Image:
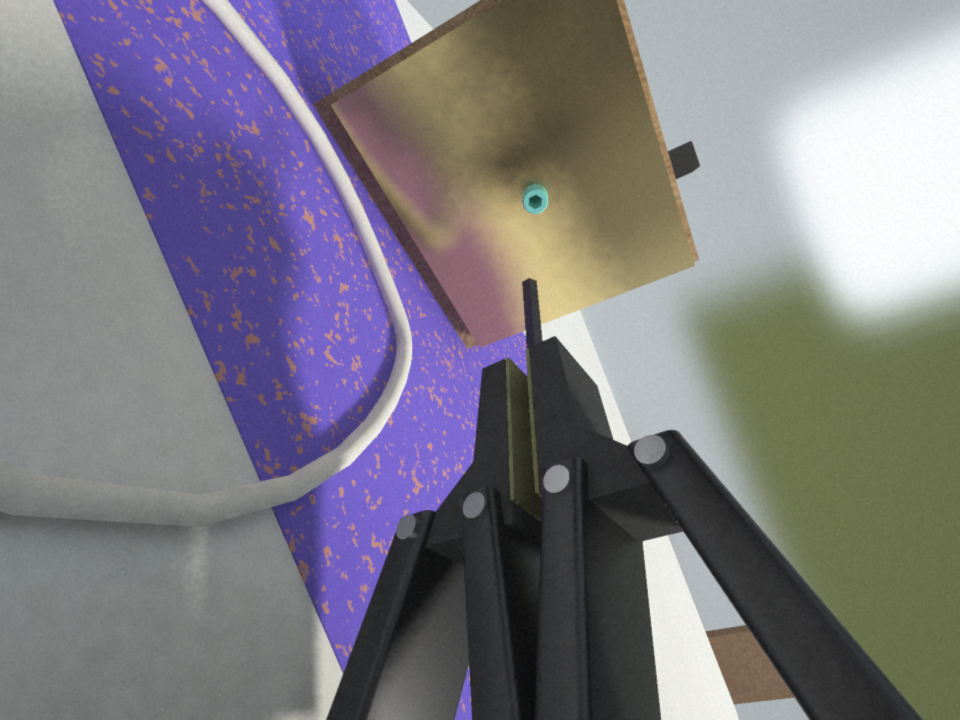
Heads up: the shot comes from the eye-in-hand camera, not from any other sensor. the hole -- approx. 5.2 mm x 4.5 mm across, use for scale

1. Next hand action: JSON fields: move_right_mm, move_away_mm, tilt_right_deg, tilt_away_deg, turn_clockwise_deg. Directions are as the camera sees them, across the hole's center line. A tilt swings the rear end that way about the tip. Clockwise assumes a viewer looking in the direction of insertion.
{"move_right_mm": 2.2, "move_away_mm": -0.5, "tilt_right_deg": -3, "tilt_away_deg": -12, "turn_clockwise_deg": 7}

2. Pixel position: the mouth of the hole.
(535, 201)

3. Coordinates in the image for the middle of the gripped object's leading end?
(529, 283)

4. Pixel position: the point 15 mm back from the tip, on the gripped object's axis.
(532, 325)

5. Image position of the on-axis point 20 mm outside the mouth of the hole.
(536, 223)

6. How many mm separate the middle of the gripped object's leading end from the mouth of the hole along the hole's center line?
58.9 mm

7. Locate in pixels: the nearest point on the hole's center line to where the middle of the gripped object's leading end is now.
(538, 281)

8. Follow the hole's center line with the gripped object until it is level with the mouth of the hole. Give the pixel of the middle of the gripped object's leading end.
(529, 203)
